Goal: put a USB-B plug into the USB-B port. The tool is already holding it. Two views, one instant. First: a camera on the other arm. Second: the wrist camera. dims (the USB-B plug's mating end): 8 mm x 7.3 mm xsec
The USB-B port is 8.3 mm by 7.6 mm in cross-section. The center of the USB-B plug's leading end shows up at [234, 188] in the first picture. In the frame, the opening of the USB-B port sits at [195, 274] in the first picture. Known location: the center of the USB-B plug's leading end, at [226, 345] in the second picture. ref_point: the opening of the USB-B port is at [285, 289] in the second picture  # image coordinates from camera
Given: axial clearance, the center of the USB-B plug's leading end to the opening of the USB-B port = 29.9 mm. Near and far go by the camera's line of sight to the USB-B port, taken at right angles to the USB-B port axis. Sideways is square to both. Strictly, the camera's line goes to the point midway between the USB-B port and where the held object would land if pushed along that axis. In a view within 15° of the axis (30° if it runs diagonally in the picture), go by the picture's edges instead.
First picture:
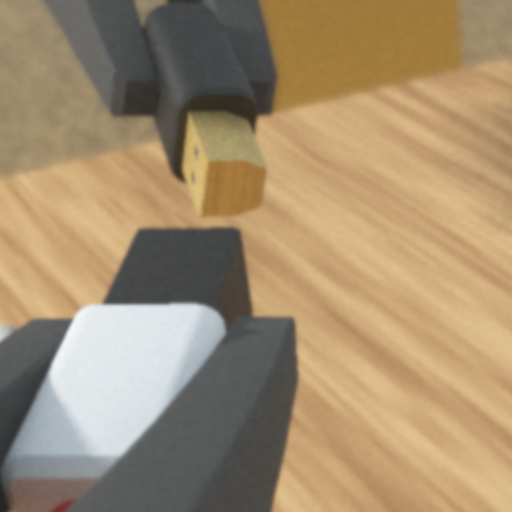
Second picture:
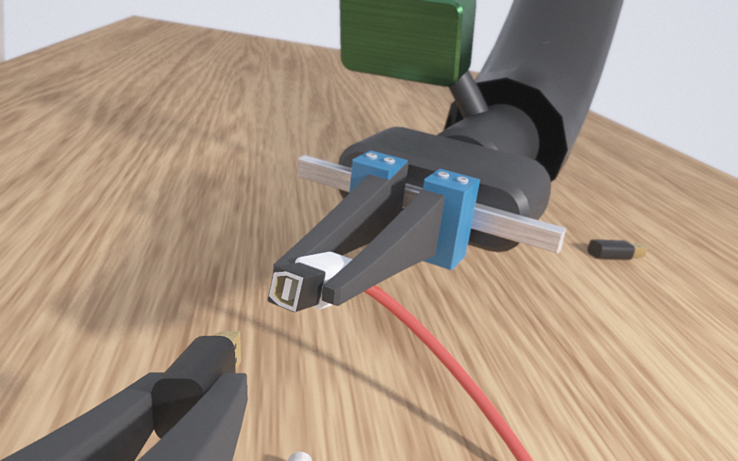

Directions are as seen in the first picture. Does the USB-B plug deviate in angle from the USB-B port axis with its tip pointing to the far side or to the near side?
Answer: Near side

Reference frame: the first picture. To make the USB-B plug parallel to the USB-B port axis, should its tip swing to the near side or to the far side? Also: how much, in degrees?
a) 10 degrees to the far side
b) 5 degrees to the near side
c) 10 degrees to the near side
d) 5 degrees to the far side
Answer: a

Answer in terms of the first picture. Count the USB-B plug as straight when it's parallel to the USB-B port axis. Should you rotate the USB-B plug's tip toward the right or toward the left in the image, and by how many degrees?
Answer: Toward the left, 22°

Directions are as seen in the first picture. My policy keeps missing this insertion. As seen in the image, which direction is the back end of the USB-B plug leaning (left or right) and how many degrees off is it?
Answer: Left, 22 degrees

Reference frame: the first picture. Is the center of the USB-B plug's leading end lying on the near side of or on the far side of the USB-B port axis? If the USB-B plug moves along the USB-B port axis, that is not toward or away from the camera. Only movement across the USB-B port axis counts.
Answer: Far side

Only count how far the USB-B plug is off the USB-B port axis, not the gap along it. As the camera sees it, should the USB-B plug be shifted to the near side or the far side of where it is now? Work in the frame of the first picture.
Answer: the near side

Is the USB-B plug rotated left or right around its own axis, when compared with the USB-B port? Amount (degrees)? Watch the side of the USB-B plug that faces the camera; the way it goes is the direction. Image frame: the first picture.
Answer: 14 degrees right
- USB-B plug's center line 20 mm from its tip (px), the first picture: [203, 109]
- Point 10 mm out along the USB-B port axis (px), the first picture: [218, 217]
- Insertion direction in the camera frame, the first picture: [-0.05, 0.45, -0.89]
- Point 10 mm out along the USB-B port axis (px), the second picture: [266, 294]
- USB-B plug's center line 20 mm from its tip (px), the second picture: [204, 375]
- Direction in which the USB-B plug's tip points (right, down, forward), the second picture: [0.03, -0.16, 0.99]
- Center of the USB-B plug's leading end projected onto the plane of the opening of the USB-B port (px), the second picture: [289, 323]
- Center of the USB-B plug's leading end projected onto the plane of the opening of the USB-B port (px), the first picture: [170, 350]

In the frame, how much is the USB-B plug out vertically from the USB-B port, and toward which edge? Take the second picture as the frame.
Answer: 9.9 mm, toward the bottom edge
